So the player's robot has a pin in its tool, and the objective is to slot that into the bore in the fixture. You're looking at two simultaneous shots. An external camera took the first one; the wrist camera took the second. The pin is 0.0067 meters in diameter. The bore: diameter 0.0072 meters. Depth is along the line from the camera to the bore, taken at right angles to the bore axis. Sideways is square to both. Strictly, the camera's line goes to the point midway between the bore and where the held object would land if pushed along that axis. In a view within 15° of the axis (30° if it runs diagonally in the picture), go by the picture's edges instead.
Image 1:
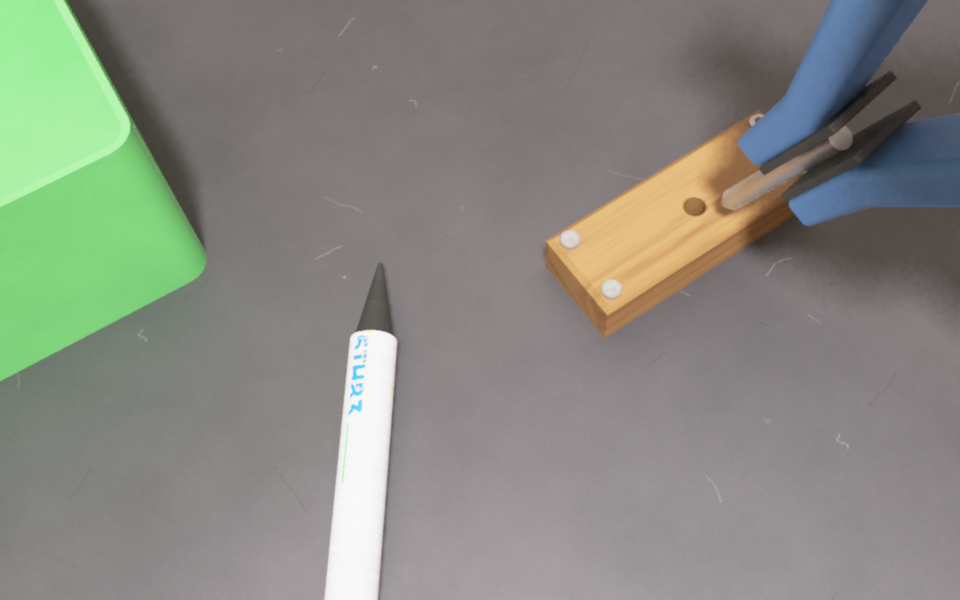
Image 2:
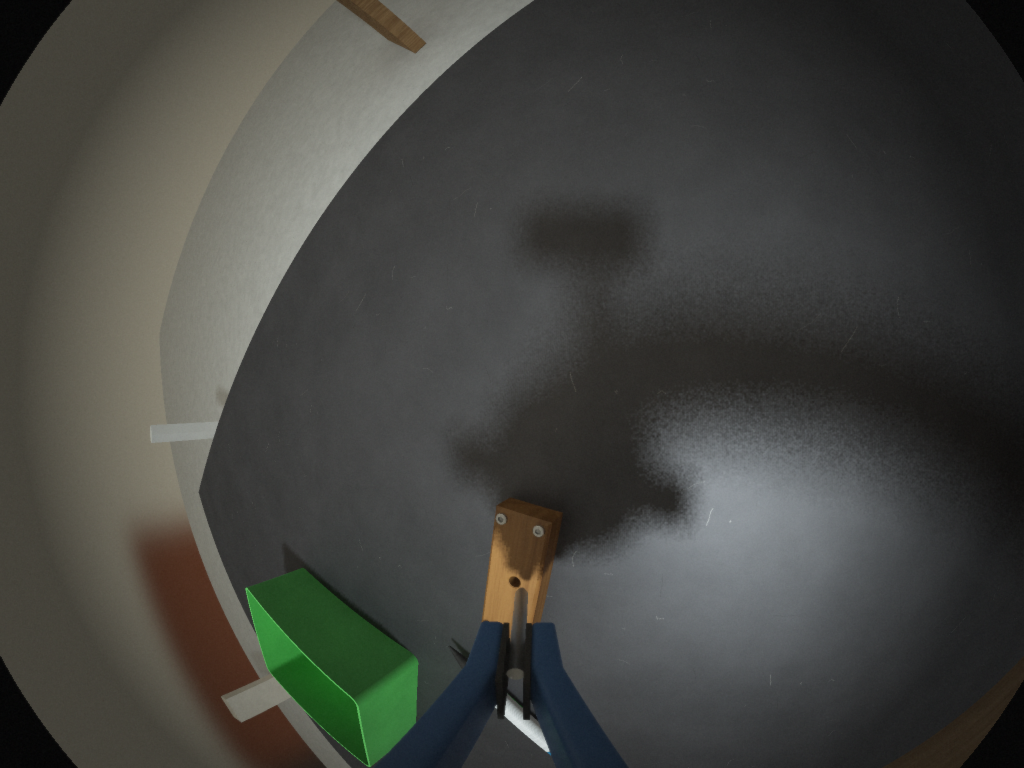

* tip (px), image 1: (726, 202)
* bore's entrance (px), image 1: (694, 205)
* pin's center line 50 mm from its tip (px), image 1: (810, 154)
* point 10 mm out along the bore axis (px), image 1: (699, 188)
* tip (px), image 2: (521, 590)
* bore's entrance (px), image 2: (514, 582)
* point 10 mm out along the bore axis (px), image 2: (505, 590)
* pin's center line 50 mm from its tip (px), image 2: (517, 651)
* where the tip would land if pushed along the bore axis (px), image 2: (529, 582)
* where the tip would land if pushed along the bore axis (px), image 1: (721, 218)
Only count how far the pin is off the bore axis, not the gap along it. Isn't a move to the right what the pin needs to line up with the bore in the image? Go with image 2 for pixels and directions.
No
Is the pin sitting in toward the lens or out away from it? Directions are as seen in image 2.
in
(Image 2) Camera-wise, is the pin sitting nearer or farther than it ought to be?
nearer
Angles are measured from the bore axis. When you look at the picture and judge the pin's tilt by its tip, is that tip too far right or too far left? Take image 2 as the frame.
The tip is too far left.
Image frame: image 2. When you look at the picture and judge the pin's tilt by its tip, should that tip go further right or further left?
The tip should go further right.
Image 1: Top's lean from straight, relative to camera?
12° toward the camera.
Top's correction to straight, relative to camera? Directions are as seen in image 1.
12° away from the camera.
